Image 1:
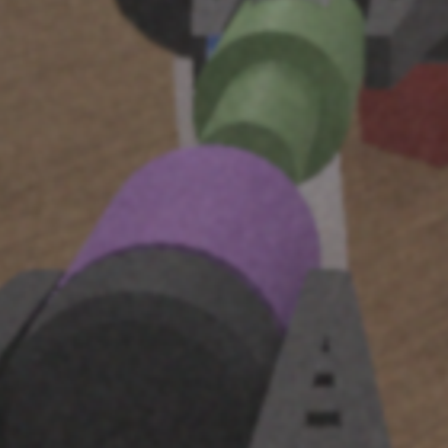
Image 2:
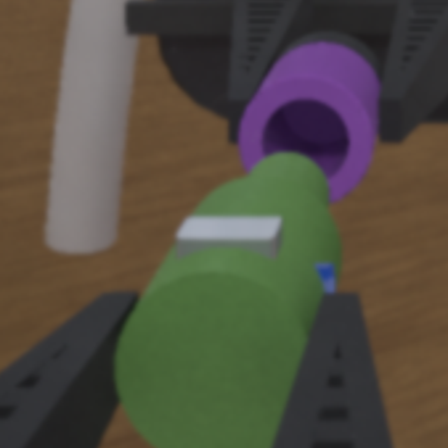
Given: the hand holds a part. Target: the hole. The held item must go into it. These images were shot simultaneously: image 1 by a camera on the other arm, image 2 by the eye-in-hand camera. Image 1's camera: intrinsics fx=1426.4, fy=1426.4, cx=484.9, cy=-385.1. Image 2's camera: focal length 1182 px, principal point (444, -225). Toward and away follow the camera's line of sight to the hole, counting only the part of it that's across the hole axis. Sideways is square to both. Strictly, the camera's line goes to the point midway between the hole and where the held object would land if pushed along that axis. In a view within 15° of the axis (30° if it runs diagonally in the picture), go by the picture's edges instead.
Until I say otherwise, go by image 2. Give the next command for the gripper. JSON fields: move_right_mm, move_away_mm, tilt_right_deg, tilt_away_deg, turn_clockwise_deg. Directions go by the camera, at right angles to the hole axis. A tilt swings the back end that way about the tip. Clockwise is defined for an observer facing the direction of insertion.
{"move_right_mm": -0.6, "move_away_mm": -0.3, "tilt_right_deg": 0, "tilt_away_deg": 0, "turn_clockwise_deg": 0}
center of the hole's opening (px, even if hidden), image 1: (210, 255)
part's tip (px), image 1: (243, 174)
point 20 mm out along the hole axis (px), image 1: (242, 180)
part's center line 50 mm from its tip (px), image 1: (297, 49)
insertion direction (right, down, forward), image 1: [0.00, 0.00, -1.00]
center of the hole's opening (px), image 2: (305, 142)
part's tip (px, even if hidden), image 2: (287, 194)
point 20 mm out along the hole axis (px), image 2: (287, 183)
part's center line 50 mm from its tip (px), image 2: (218, 359)
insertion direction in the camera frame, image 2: [0.02, -0.02, 1.00]
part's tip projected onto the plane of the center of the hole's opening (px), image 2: (307, 145)
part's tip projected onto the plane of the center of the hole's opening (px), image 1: (206, 260)
